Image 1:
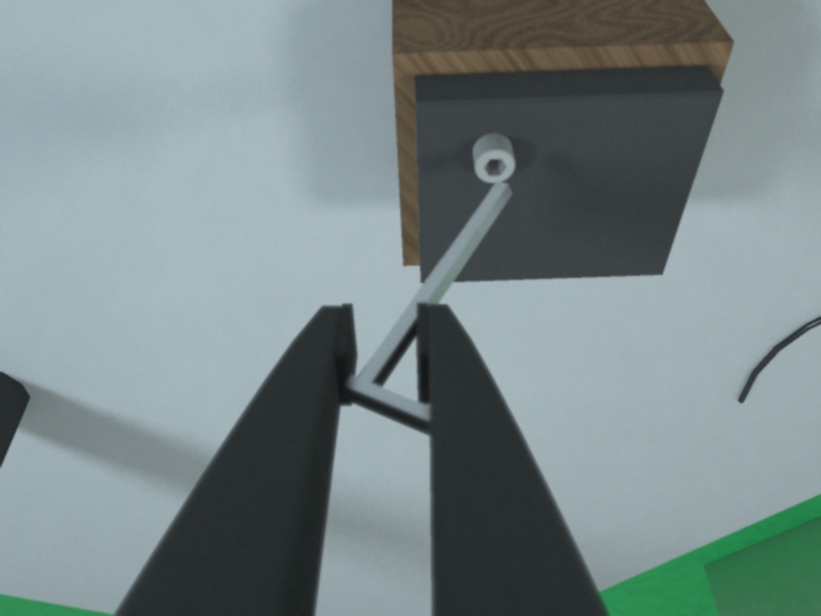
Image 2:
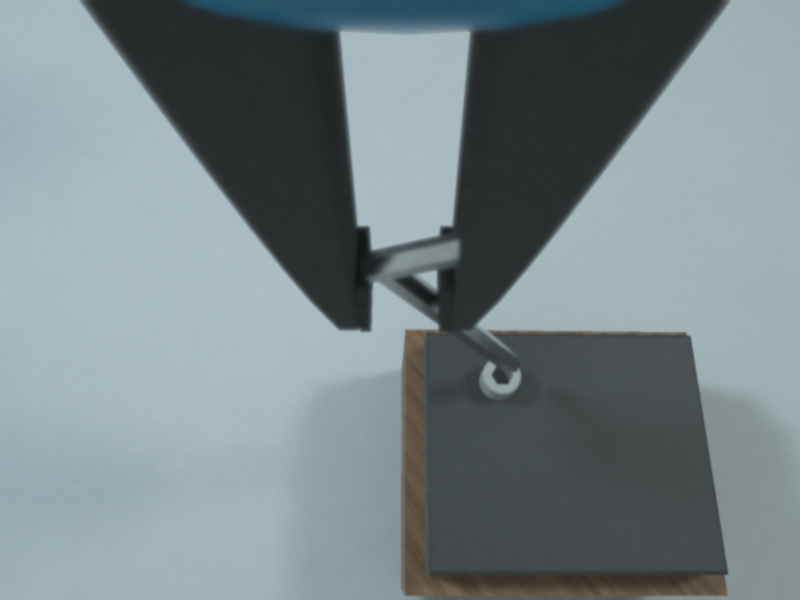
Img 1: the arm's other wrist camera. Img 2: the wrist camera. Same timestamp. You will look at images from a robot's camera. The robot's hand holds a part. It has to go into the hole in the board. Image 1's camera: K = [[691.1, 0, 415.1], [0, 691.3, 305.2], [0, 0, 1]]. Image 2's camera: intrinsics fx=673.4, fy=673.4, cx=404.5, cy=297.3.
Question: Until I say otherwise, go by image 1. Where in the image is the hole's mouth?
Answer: (495, 167)
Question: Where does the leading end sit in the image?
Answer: (502, 189)
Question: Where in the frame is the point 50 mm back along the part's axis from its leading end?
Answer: (412, 319)
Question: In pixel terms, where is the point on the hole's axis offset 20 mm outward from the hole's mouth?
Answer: (503, 216)
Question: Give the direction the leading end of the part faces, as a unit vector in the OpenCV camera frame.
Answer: [0.46, -0.65, 0.60]
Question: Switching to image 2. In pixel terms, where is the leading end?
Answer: (511, 363)
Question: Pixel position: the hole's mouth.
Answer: (502, 375)
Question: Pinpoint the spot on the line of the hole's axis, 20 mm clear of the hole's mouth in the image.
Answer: (515, 355)
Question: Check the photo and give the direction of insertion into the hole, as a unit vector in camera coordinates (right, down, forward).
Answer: [-0.03, 0.36, 0.93]
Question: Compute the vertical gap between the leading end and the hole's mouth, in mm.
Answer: 10.1 mm
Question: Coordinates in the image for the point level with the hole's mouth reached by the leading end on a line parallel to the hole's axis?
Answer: (505, 373)
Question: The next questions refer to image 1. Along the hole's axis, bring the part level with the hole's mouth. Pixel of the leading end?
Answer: (498, 166)
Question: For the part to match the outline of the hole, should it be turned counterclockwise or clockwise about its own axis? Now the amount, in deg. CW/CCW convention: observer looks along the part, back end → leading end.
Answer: counterclockwise, 0.1°
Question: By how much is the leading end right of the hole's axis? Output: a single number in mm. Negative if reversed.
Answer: 0.9
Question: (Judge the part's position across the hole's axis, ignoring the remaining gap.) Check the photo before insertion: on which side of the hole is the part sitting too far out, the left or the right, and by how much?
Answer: The right, 0.9 mm
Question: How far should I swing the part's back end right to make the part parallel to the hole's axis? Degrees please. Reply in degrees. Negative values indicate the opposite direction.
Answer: 27.9
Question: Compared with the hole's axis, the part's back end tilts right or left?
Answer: left
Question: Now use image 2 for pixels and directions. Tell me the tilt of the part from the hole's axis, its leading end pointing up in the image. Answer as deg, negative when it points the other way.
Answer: -0.5
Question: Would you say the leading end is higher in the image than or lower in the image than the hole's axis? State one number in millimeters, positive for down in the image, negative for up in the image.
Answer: -0.4
